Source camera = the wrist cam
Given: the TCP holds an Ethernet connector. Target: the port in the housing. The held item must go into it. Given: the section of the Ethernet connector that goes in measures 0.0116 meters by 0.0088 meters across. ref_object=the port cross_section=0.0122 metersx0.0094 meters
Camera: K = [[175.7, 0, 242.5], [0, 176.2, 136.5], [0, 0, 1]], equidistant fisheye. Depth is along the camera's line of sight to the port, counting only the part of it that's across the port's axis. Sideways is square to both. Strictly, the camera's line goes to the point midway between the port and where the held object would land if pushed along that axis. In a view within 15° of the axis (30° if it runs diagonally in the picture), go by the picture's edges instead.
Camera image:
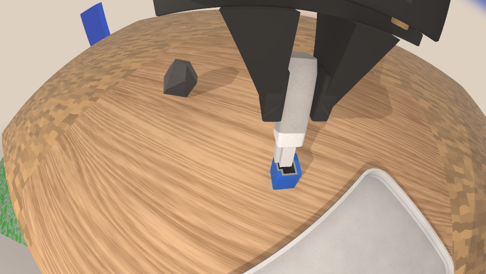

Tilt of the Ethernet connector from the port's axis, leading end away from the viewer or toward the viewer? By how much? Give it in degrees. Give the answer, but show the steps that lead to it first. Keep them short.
If it were straight, the Ethernet connector would be seen about 35° from end-on
It's seen about 45° from end-on
Its top leans 45 - 35 = 10° away from the viewer, so its leading end points toward the viewer
So: 10° toward

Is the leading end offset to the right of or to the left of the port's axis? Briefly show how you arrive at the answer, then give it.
Leading end at [283, 159], port at [287, 164]
Gap along the axis ≈ 5.9 mm
Pushed straight in, it lands at [281, 164]
Its miss has a component of 5.3 px to the left
Scale that way ≈ 1.67 px/mm
Offset = 5.3 / 1.67 = 3.2 mm
So: left

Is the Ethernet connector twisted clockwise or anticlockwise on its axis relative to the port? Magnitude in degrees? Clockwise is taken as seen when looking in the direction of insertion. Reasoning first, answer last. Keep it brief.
Across its leading end, its midline runs from [276, 159] to [291, 159]
Matched to the port, that would run from [276, 159] to [291, 158]
So it's rolled about 1° clockwise
So: 1° clockwise

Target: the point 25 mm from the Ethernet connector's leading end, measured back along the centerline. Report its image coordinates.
[290, 122]

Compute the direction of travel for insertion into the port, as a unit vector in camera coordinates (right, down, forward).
[0.01, 0.65, 0.76]

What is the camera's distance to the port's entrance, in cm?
10.6 cm

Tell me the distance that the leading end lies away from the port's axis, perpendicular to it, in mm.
3.6
